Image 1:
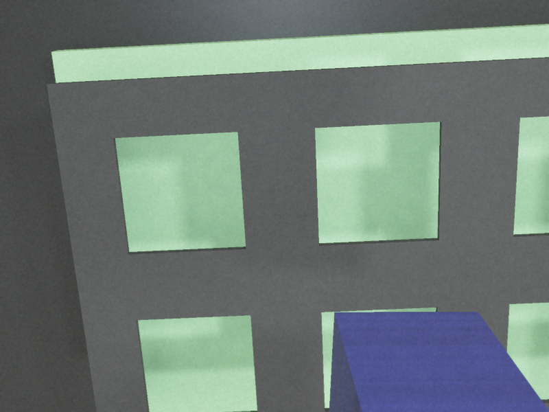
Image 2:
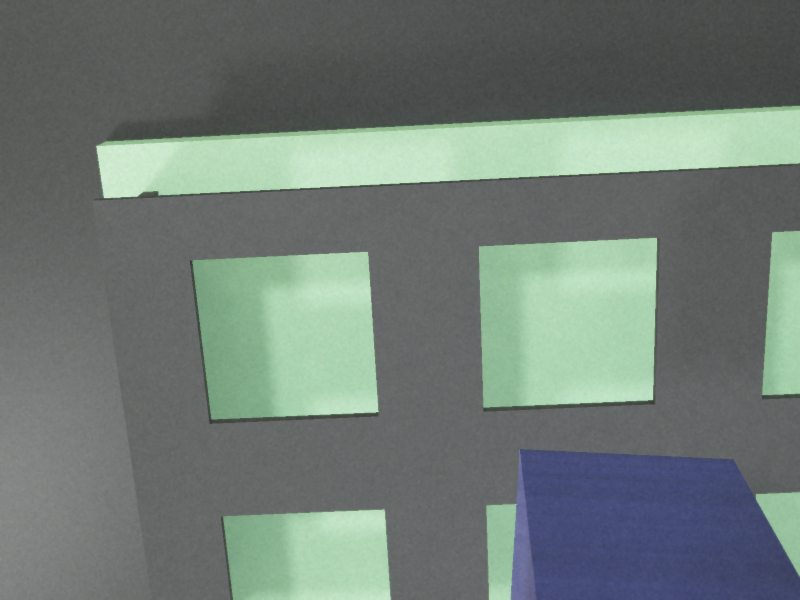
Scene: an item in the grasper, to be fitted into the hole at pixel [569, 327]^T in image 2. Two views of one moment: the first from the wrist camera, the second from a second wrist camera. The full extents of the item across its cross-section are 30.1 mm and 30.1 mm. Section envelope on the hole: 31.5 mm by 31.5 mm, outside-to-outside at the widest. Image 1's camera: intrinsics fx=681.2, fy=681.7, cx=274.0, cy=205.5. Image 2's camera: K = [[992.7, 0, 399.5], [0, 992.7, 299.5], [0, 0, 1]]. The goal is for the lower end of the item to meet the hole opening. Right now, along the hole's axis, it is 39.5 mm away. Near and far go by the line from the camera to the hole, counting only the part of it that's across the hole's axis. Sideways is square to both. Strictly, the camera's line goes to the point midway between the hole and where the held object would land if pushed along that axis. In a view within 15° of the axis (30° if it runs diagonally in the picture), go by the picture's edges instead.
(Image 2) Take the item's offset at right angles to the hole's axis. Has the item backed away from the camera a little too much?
Yes
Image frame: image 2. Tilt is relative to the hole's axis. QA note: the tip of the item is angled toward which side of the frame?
Right
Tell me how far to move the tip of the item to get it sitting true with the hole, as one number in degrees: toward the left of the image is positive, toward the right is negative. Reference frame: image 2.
2.8°
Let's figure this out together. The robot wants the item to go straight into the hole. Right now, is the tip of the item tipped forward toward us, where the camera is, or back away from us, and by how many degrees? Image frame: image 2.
Back away from us, 1.6 degrees.
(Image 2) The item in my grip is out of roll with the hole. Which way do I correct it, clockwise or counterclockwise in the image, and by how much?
Counterclockwise, by 4.2°.
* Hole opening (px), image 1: [379, 361]
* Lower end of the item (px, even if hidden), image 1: [400, 373]
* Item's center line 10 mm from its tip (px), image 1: [410, 400]
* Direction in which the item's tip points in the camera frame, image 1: [-0.04, -0.31, 0.95]
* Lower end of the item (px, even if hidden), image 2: [616, 544]
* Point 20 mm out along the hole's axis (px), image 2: [588, 368]
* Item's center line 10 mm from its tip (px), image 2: [626, 582]
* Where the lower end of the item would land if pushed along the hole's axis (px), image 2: [574, 430]
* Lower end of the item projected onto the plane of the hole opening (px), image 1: [375, 295]
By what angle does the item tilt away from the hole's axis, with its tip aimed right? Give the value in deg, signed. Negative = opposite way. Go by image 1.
-2.9
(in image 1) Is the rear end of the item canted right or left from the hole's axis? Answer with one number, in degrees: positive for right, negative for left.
2.9
